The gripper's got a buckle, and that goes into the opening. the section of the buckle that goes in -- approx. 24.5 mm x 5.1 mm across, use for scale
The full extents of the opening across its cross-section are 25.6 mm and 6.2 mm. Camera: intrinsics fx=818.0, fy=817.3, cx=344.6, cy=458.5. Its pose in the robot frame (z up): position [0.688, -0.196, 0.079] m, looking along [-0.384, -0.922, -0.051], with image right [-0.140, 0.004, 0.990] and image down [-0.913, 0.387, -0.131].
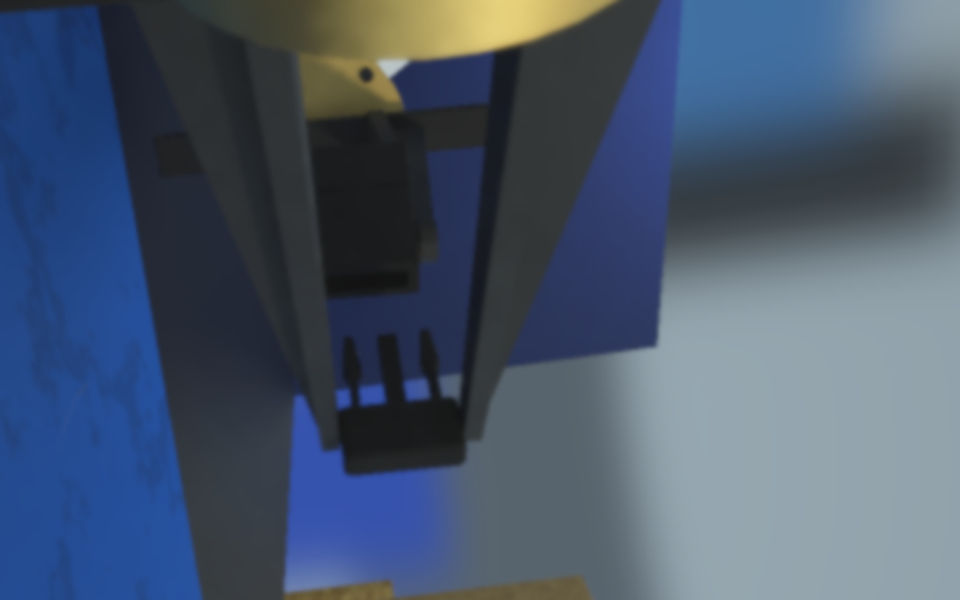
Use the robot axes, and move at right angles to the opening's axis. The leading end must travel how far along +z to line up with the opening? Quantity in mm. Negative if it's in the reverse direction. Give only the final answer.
-6.1

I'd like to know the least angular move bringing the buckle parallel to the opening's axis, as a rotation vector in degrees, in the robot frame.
[-2, -1, 8]

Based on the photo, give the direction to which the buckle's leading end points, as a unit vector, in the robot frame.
[0.50, -0.87, 0.00]

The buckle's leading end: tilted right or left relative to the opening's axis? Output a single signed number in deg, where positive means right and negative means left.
-2

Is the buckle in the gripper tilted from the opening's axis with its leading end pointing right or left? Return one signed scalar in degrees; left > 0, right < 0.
2

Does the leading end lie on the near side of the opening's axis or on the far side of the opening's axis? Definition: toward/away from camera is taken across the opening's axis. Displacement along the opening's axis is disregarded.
far side

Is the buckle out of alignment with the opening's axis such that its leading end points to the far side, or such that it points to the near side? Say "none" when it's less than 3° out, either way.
far side
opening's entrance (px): (355,282)
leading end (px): (386,339)
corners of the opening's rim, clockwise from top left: (300,278), (408,270), (408,287), (302,295)
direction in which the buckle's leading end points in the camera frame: [-0.08, -0.79, 0.61]
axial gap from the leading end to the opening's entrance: 2.4 mm
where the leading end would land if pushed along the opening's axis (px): (386,332)
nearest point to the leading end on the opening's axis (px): (355,290)
